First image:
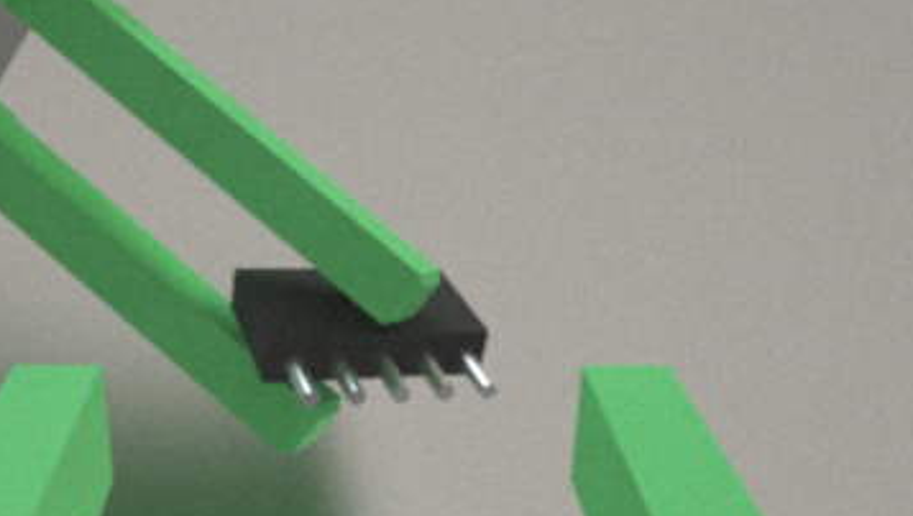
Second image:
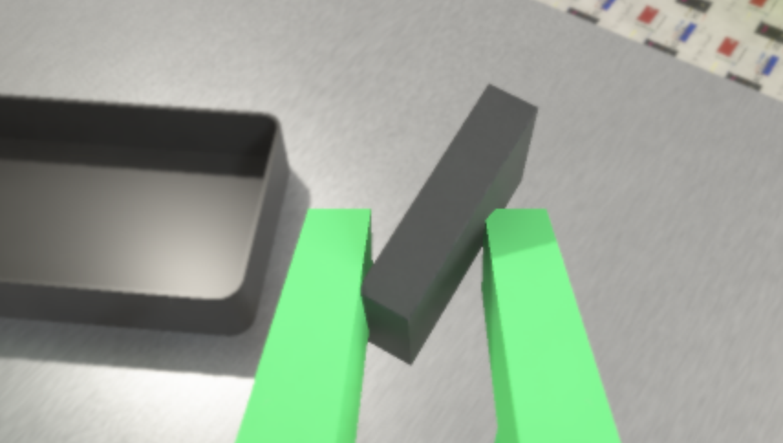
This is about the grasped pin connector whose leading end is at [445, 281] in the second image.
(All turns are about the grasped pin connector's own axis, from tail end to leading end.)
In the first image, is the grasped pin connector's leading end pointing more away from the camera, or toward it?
Toward

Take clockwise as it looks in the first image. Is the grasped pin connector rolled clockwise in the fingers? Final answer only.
No

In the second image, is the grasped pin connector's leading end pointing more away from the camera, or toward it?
Away

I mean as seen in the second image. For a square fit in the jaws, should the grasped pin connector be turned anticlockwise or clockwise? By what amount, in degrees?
Anticlockwise, 30 degrees
